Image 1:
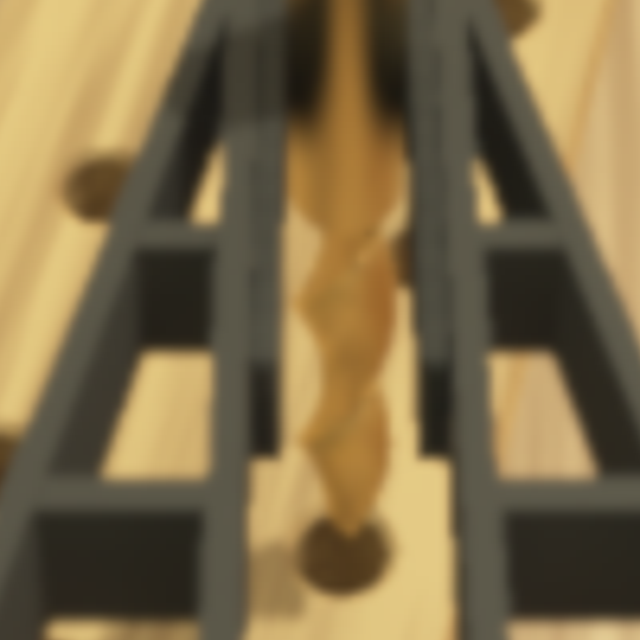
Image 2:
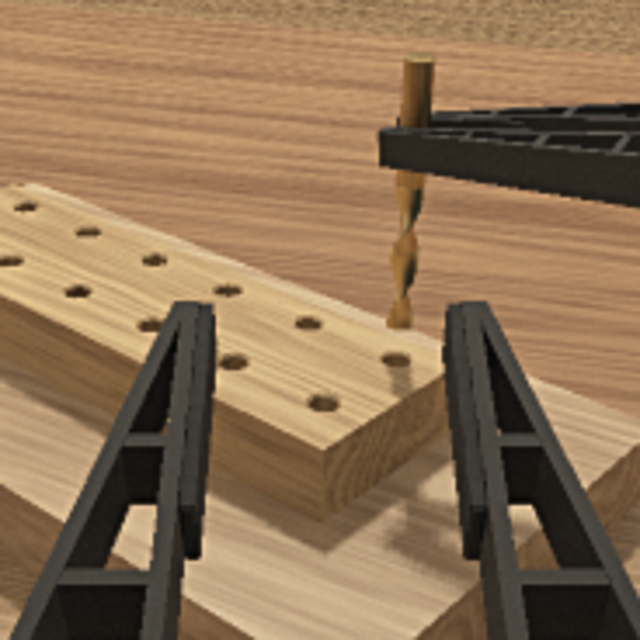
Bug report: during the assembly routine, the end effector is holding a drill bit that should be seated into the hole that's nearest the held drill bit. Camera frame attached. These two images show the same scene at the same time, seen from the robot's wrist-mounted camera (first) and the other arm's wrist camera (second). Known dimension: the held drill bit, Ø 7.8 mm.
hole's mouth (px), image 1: (341, 550)
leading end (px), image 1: (343, 492)
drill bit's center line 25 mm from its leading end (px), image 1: (344, 325)
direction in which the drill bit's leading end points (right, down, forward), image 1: [0.00, 0.62, 0.79]
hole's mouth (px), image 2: (397, 358)
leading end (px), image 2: (399, 327)
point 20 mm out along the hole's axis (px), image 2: (402, 293)
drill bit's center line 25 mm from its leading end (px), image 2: (405, 243)
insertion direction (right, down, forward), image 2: [-0.03, 0.86, 0.50]
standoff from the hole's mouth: 10 mm
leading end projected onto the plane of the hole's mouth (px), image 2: (396, 358)
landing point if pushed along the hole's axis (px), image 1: (342, 548)
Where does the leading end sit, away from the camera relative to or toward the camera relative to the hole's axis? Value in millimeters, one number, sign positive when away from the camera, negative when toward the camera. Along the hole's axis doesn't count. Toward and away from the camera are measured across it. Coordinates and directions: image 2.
0
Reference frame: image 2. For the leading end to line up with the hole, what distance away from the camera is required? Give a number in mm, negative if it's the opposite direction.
0
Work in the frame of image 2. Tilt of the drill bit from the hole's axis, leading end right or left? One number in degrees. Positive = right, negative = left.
0
